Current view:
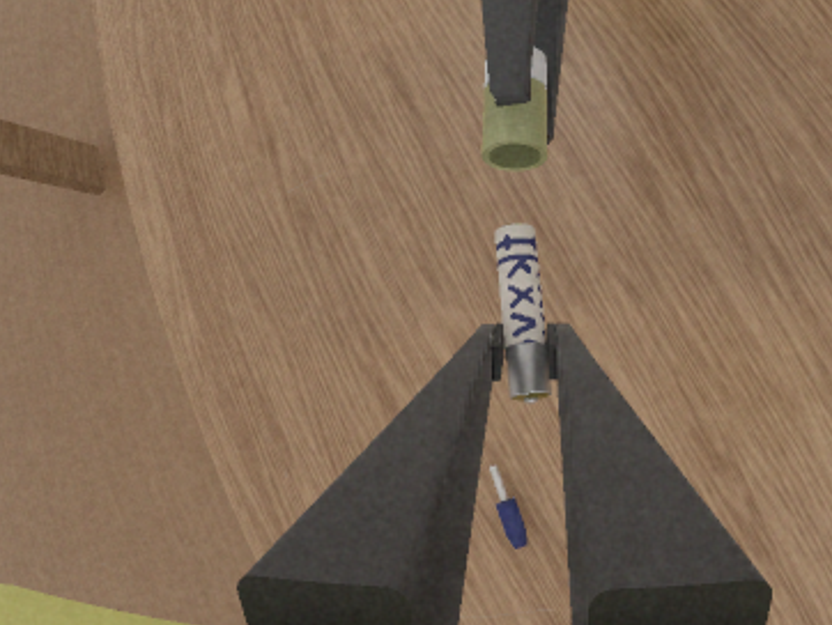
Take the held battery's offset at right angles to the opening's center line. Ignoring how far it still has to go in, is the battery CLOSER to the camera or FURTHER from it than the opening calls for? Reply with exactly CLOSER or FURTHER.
FURTHER

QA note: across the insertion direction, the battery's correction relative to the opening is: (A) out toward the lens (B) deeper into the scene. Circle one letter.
A

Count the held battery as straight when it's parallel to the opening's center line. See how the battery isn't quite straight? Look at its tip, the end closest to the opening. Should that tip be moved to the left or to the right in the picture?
Right

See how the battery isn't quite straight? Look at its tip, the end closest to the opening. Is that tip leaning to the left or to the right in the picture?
Left
